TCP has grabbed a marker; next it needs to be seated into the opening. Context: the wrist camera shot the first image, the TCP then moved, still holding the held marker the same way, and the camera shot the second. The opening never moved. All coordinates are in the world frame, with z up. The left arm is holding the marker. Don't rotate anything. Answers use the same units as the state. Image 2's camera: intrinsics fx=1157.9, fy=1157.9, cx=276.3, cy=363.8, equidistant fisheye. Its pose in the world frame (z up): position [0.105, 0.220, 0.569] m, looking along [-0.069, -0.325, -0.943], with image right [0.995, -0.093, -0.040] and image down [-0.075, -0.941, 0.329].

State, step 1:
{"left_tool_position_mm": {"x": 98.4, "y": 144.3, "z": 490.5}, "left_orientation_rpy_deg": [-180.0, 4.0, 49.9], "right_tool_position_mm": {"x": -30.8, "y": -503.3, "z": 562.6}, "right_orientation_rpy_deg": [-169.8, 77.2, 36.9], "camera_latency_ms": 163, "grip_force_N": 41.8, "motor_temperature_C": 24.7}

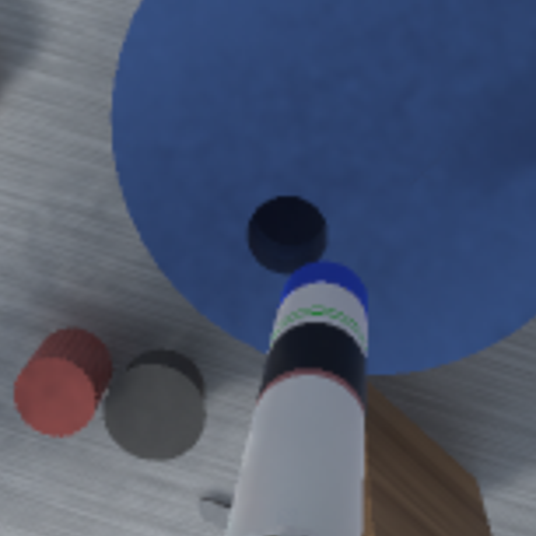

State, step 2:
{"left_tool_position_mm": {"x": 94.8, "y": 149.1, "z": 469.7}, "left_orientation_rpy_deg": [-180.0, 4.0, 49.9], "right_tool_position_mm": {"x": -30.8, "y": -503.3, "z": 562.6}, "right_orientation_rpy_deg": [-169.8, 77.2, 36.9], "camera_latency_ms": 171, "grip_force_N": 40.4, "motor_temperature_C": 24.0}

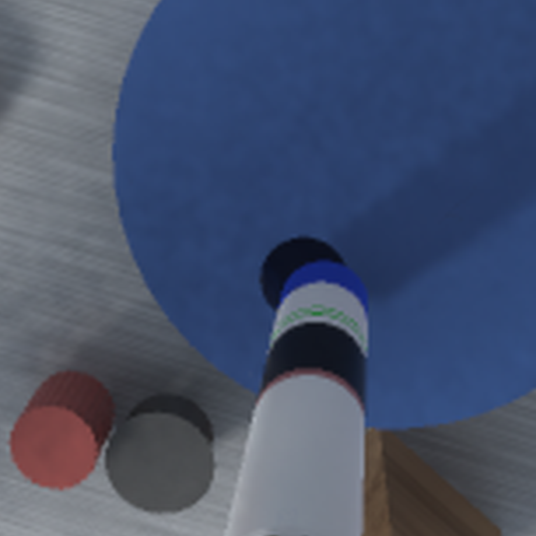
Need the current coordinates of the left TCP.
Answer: {"x": 94.8, "y": 149.1, "z": 469.7}
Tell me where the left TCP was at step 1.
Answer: {"x": 98.4, "y": 144.3, "z": 490.5}
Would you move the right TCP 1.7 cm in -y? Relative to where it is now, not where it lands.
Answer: {"x": 0.0, "y": -17.0, "z": 0.0}
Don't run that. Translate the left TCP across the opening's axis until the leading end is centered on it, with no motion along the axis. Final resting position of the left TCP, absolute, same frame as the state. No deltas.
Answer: {"x": 90.8, "y": 152.2, "z": 469.7}
